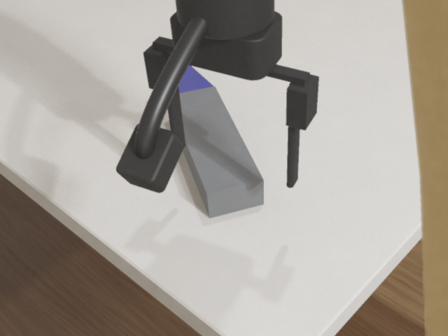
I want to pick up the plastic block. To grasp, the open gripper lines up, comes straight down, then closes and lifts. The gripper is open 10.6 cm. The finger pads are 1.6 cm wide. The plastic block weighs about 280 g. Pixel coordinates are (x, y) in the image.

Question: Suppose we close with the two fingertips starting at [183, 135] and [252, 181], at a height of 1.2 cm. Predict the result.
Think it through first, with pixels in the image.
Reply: Way in: a finger hits the plastic block at [183, 116].
Answer: A finger hits the plastic block on the way in.
